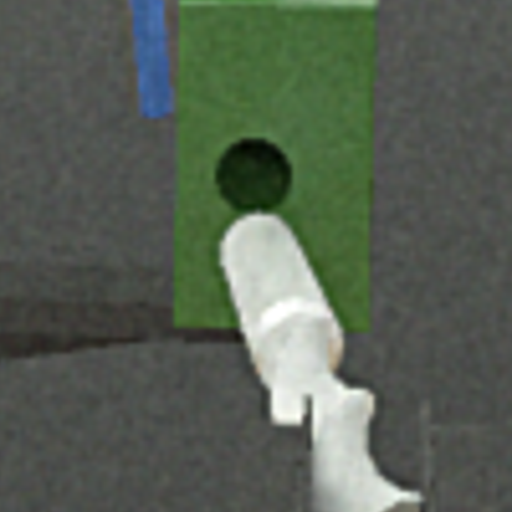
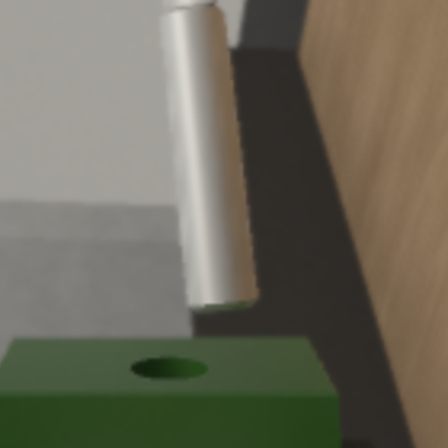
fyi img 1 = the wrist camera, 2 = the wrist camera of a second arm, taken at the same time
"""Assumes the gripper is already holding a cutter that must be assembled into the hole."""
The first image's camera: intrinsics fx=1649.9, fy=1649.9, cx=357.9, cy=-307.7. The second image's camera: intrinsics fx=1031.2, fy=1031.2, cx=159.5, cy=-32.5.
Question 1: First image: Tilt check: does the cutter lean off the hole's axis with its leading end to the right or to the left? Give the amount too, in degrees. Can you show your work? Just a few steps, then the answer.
Leading end at [258, 249]
50 mm back along its center line: [304, 364]
If it were straight, that would be at [224, 410]
The difference has a component of 68.5 px to the right
At about 9.19 px/mm, that's 68.5 / 9.19 = 7.5 mm
Its tail end leans asin(7.5 / 50) = 9° that way, so its leading end points to the left
=> 9° left
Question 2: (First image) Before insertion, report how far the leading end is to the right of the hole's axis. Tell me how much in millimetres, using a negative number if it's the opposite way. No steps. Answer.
3.0
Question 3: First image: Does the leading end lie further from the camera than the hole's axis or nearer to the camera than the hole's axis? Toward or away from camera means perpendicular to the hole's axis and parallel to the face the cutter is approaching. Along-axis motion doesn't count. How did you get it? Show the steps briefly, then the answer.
The first image: leading end at [258, 249], hole at [253, 175]
The second image: leading end at [223, 308], hole at [169, 368]
Let g be the gap along the axis, d the offset away from the first image's camera, and s the offset to the right in the first image
s ≈ 3.0 mm
In the first image it looks 9.4 mm out along the axis: 0.3 g + 0.95 d - 0.02 s = 9.4
In the second image it looks 8.0 mm out along the axis: 0.96 g - 0.05 d + 0.27 s = 8.0
Solving: g = 7.9 mm, d = 7.5 mm
=> further
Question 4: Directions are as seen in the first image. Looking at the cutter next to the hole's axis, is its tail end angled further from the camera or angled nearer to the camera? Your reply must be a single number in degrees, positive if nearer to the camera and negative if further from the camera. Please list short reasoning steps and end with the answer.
Leading end at [258, 249]
50 mm back along its center line: [304, 364]
If it were straight, that would be at [224, 410]
The difference has a component of 58.7 px nearer to the camera
At about 9.14 px/mm, that's 58.7 / 9.14 = 6.4 mm
Its tail end leans asin(6.4 / 50) = 7° that way, so its leading end points further from the camera
=> 7
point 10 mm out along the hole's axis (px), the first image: [248, 197]
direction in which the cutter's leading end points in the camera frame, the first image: [-0.16, 0.08, 0.98]
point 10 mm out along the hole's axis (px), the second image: [169, 296]
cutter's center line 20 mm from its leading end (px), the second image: [208, 168]
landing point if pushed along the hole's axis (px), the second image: [223, 365]
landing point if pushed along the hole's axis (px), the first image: [262, 230]
